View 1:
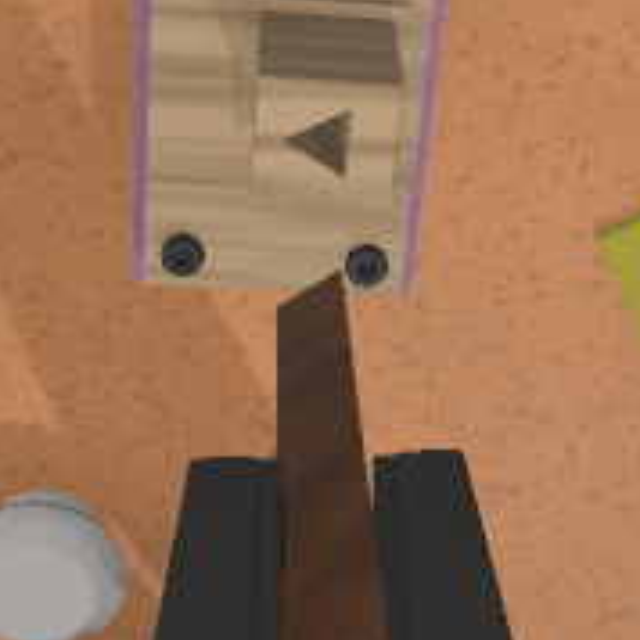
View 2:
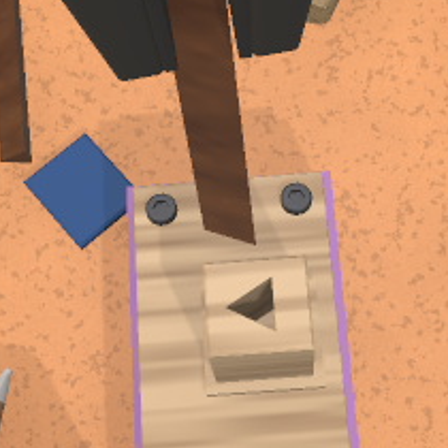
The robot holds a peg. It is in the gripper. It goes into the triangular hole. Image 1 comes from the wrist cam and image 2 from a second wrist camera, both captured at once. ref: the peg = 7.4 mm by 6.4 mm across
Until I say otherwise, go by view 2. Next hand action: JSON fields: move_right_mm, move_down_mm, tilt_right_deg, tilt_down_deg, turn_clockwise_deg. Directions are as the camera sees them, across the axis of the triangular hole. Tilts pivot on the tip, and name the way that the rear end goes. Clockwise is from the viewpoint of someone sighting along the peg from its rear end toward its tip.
{"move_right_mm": 1.6, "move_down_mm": 0.8, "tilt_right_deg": 1, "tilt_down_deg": 11, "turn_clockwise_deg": 6}
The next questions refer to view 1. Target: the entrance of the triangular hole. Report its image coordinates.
(326, 143)
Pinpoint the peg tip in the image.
(320, 305)
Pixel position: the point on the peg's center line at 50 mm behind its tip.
(339, 548)
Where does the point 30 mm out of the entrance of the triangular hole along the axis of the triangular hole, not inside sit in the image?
(333, 264)
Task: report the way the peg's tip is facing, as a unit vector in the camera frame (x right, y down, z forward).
[-0.06, -0.29, 0.95]
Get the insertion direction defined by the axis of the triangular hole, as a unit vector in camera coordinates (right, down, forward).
[-0.05, -0.48, 0.88]
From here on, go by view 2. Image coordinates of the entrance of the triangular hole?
(257, 304)
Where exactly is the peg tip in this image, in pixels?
(235, 224)
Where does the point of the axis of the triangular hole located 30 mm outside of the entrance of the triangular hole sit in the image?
(250, 251)
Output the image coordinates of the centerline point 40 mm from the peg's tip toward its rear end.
(208, 36)
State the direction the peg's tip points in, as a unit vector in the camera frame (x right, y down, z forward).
[0.08, 0.55, 0.83]
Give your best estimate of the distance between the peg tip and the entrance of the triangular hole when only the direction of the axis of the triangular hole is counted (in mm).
40 mm
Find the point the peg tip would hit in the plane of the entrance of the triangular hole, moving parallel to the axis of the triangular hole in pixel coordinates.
(247, 300)
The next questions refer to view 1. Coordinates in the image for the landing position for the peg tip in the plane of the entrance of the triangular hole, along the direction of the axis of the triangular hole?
(313, 135)
